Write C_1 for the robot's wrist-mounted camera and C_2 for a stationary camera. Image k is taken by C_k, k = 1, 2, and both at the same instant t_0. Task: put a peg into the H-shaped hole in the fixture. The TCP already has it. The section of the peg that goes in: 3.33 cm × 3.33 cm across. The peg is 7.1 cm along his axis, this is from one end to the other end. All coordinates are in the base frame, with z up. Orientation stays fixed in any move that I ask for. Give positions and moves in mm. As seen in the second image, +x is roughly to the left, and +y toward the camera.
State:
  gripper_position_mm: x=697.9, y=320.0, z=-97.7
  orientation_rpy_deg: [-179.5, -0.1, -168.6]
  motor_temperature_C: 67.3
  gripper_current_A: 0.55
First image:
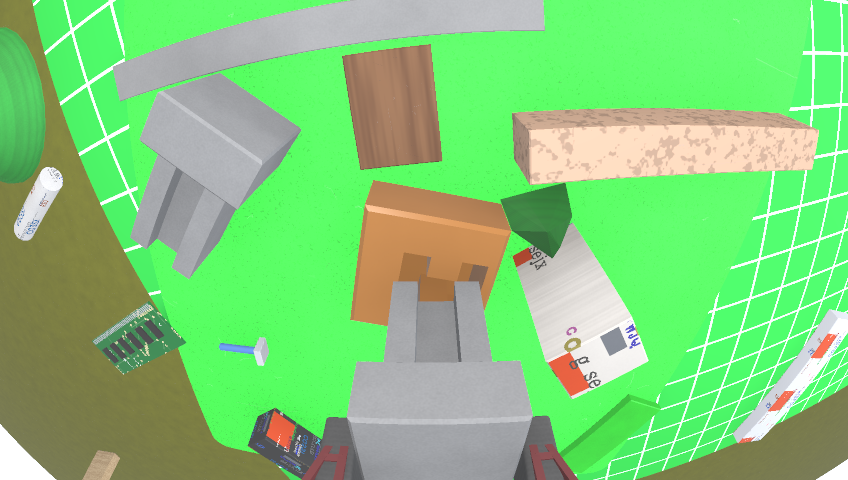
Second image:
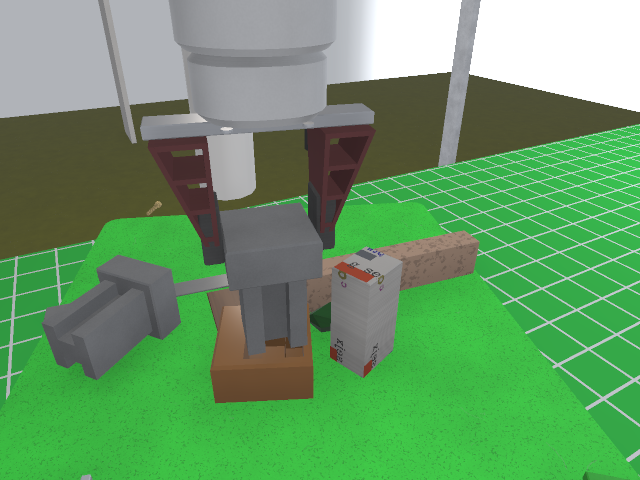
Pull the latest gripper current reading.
0.55 A
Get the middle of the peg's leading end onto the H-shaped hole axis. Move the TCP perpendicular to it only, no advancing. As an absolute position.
x=697.8, y=315.7, z=-97.7
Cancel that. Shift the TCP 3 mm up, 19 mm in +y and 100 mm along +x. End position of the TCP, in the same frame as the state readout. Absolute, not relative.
x=797.9, y=339.0, z=-94.7
